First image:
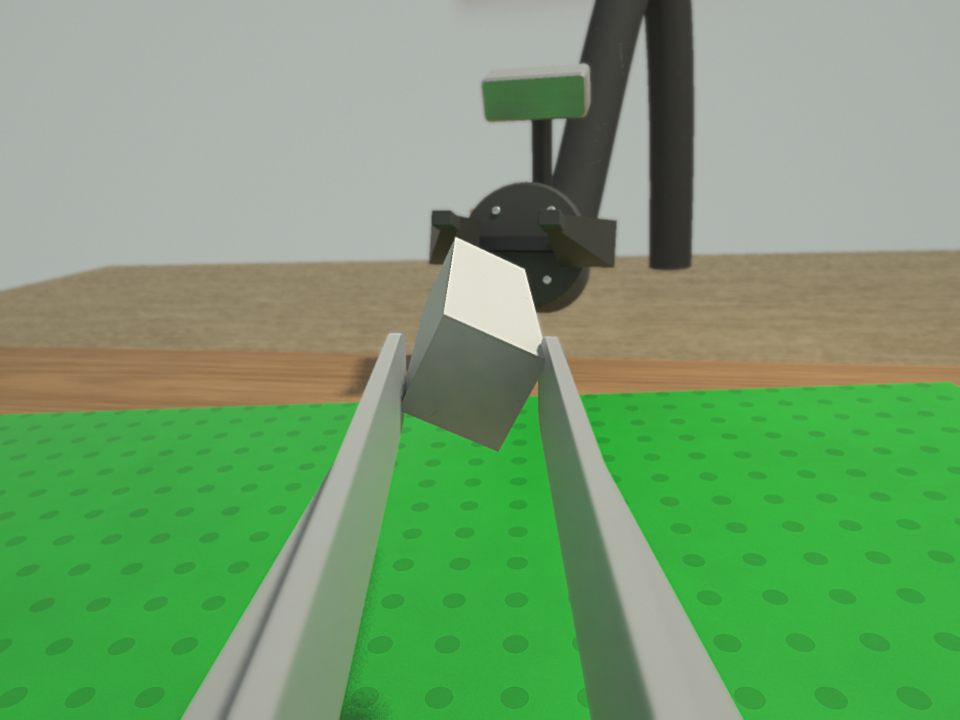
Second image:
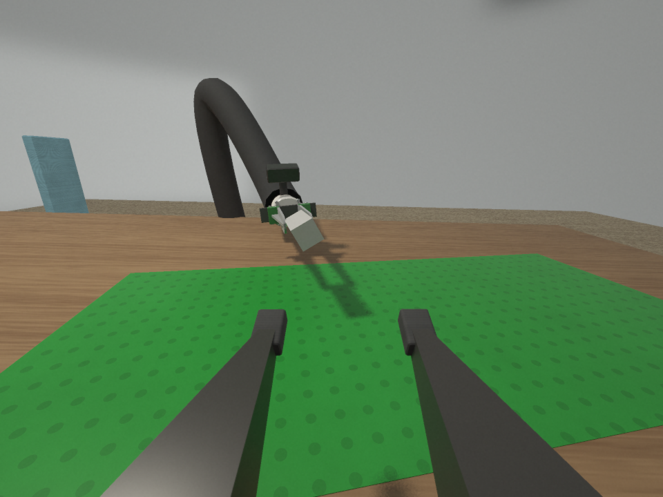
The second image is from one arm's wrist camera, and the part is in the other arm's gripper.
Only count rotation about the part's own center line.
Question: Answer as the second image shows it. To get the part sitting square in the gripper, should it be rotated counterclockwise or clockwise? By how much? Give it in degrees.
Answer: Clockwise, 24 degrees

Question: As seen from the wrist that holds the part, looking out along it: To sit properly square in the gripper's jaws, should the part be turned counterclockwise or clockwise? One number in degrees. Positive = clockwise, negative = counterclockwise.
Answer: -24

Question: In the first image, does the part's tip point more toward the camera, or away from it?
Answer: Away

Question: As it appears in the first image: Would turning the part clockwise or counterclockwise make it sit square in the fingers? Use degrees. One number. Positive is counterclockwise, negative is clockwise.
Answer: 24
